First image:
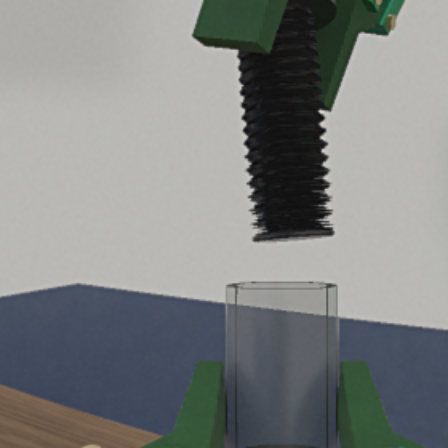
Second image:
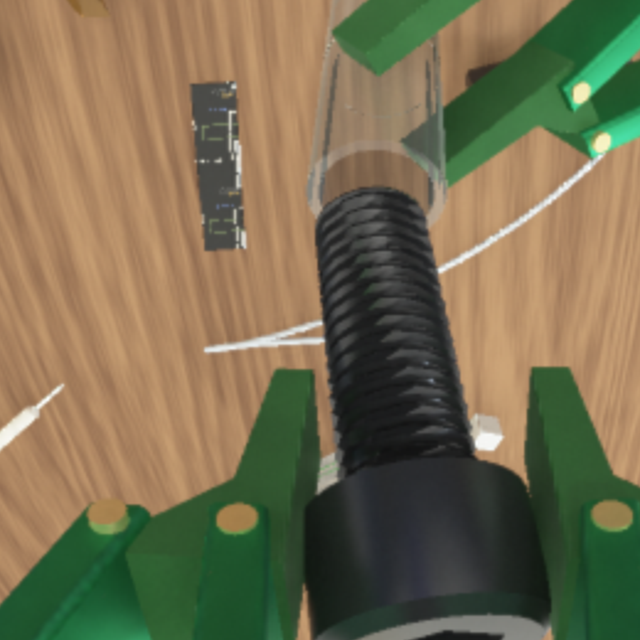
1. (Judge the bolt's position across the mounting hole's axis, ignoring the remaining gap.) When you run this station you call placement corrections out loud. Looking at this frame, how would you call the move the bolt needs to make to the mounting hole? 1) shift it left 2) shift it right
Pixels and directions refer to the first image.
1

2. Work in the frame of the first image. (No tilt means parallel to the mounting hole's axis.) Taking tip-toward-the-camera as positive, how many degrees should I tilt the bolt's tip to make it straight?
6.5 degrees

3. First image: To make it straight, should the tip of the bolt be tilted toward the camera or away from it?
The tip should be tilted 6.5° toward the camera.

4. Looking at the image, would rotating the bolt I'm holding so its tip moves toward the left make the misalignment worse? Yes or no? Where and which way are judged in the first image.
No
